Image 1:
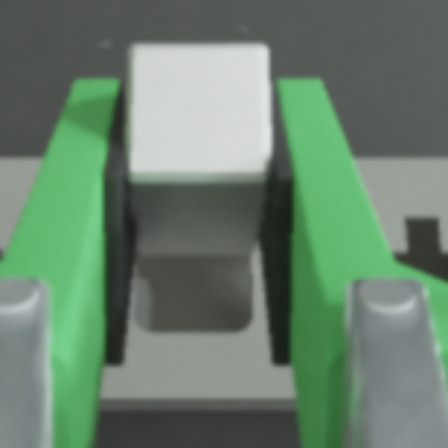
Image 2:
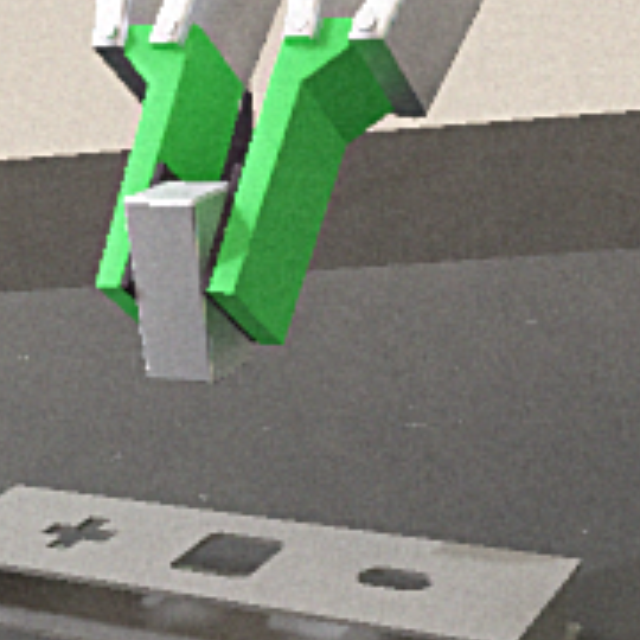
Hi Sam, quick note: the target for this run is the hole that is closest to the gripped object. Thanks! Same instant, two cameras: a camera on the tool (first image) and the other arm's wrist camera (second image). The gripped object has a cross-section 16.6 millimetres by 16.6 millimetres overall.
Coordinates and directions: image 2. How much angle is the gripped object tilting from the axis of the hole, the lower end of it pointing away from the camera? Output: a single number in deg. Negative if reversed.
0
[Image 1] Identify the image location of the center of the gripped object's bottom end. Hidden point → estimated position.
(197, 196)
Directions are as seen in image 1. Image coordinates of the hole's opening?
(193, 270)
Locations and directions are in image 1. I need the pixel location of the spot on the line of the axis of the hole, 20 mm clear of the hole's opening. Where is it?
(193, 242)
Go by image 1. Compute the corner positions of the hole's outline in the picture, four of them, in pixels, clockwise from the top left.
(136, 211), (250, 211), (253, 332), (133, 332)
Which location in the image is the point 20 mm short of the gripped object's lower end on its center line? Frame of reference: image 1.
(197, 153)
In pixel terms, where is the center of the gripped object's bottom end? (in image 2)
(200, 370)
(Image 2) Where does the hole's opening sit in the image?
(228, 554)
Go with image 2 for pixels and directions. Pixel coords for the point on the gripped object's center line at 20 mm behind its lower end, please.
(189, 275)
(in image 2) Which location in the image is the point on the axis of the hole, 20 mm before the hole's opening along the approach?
(218, 470)
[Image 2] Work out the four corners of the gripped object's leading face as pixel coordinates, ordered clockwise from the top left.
(151, 378), (189, 357), (249, 362), (212, 384)
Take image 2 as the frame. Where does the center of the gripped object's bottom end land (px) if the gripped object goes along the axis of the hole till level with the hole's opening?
(223, 555)
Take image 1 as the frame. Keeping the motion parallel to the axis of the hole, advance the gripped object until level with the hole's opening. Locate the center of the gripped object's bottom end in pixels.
(197, 264)
